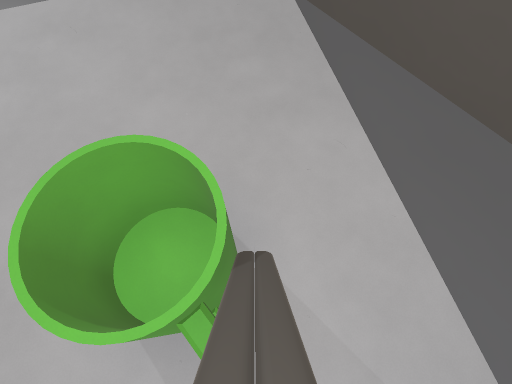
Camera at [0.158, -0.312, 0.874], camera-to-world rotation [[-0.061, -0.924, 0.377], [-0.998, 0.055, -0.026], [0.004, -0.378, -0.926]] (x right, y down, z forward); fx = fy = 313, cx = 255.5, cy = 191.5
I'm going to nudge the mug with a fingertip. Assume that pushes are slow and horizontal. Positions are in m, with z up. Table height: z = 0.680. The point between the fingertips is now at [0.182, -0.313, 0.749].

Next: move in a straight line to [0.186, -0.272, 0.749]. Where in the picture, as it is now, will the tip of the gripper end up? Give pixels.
[152, 250]

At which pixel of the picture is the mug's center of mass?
[164, 261]

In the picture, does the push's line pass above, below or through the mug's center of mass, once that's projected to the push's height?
Through it

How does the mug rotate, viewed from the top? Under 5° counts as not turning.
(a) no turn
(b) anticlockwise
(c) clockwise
a

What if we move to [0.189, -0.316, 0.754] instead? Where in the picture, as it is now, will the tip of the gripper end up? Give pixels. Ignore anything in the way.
[262, 233]

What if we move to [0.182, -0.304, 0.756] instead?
[230, 253]
